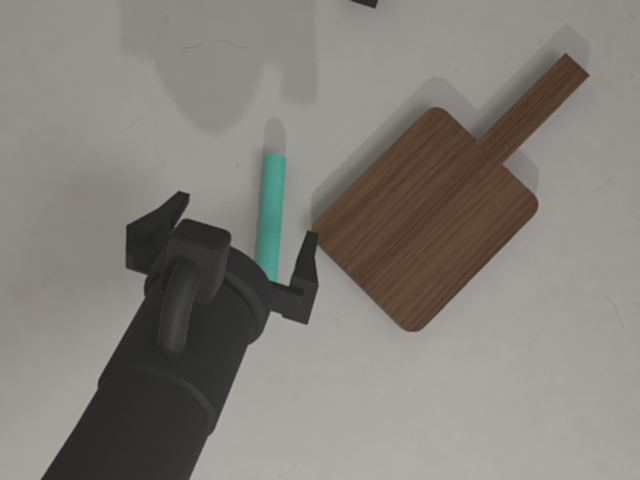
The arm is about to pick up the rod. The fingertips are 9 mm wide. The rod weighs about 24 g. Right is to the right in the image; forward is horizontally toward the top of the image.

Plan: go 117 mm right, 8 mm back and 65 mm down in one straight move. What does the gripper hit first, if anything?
The cutting board
